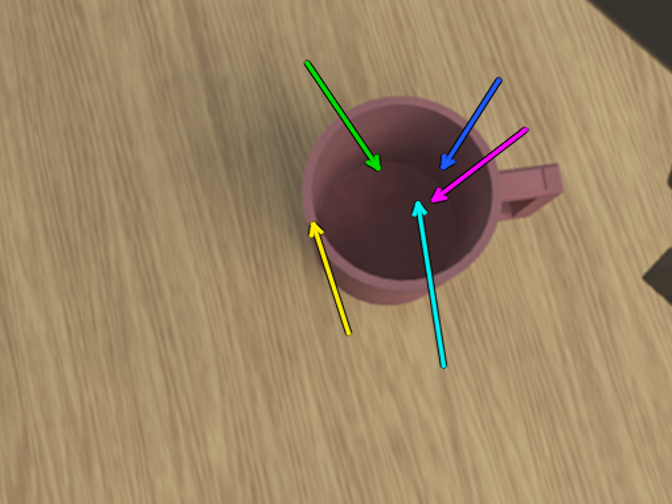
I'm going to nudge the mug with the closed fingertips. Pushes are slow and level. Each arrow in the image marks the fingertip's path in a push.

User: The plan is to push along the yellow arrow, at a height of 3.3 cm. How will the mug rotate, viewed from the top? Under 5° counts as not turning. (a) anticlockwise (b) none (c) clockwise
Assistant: c
